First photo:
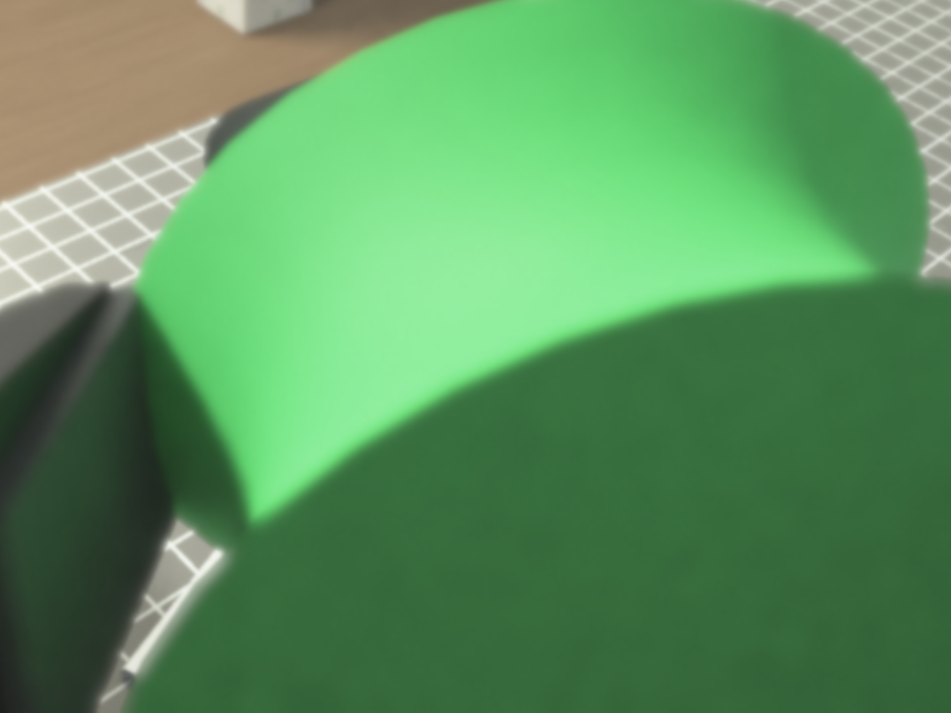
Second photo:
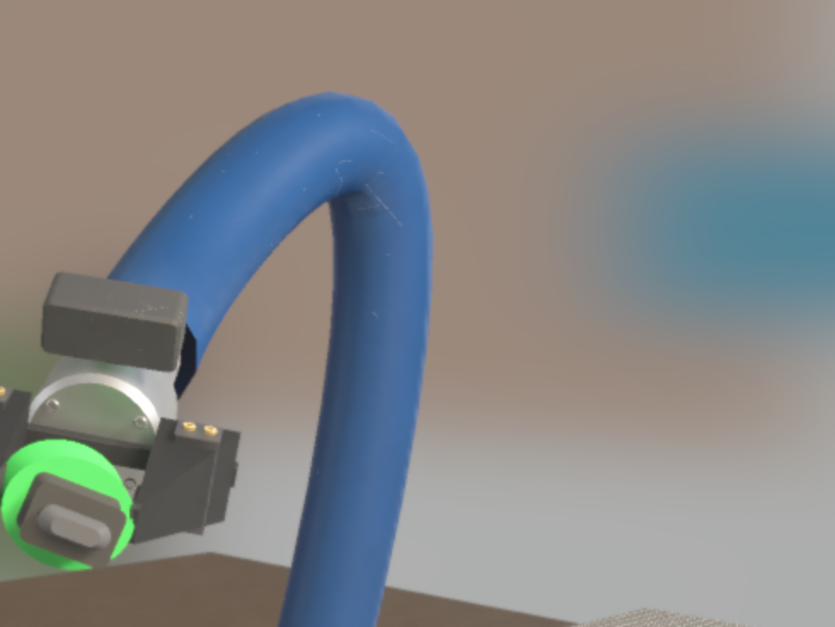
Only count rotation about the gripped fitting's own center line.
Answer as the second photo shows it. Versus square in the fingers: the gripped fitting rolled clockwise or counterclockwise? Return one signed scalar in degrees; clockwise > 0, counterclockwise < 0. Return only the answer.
14

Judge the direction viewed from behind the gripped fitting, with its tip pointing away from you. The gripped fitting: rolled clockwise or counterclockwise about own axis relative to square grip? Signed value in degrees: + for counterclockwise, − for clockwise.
14

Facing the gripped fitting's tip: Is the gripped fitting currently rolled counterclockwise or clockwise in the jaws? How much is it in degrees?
Clockwise, 14°
